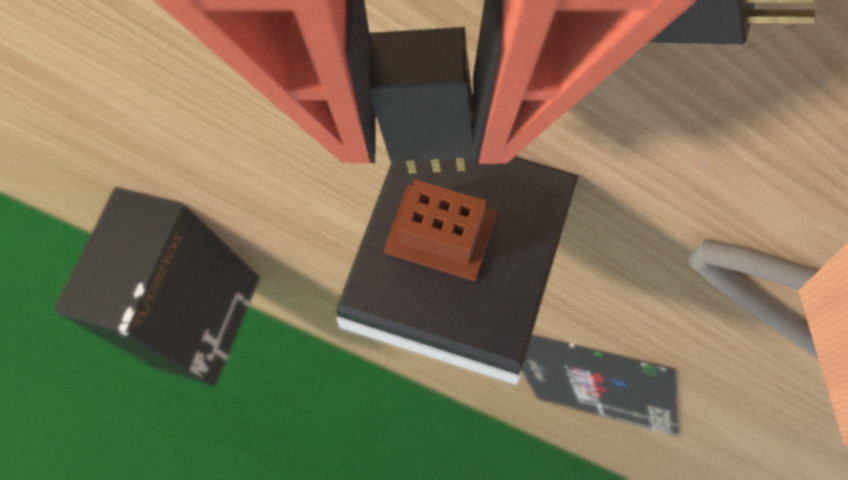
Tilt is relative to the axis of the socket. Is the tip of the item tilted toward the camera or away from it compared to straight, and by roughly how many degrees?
Toward the camera, 2°
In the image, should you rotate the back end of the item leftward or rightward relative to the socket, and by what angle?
Rightward, 6°
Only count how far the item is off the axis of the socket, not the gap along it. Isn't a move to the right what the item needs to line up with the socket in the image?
Yes
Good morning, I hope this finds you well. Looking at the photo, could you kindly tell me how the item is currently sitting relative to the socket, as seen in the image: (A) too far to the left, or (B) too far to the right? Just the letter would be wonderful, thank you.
A
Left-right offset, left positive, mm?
1.1 mm
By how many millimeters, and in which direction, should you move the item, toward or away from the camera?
0.7 mm toward the camera
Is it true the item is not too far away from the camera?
No
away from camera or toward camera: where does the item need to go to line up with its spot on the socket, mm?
toward camera, 0.7 mm
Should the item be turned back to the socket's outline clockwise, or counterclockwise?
clockwise
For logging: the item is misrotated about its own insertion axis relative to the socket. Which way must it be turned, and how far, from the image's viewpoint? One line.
clockwise 18 degrees
